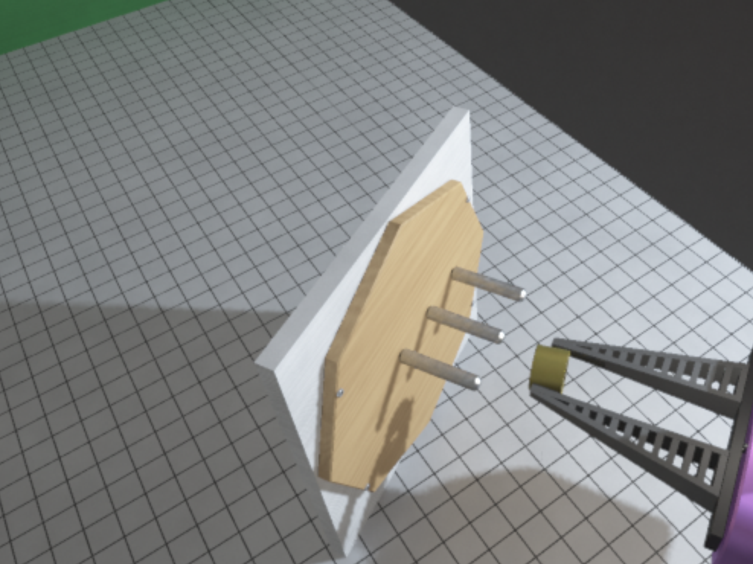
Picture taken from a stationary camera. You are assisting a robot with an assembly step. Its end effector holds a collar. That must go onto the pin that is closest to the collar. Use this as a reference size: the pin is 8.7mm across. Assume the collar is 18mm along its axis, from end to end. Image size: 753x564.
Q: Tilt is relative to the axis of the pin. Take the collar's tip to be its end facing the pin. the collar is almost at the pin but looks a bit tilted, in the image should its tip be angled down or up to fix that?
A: its tip should be angled up.

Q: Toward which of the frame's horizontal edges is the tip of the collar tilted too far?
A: Toward the bottom edge

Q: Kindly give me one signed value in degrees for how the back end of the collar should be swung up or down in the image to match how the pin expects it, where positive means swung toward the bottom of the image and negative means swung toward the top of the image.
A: +7°

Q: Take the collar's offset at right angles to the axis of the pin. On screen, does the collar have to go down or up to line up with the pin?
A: Up

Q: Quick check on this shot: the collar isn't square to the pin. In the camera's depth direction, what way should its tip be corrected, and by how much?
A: Away from the camera, 5°
